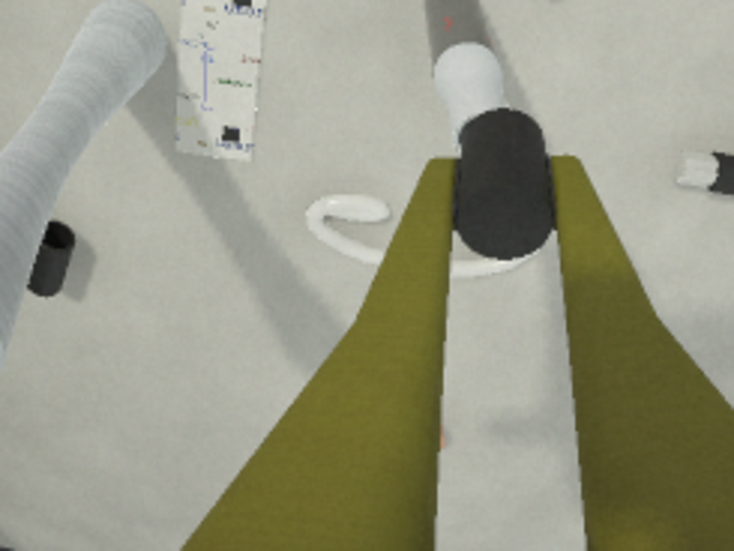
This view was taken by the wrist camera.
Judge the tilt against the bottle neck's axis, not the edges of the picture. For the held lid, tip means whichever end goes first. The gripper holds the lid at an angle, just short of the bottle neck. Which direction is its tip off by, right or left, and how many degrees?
Right, 8 degrees

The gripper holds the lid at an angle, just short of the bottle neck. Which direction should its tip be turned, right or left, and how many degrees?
Left, 8 degrees

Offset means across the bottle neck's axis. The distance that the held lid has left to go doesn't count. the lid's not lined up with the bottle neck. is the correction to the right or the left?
to the left
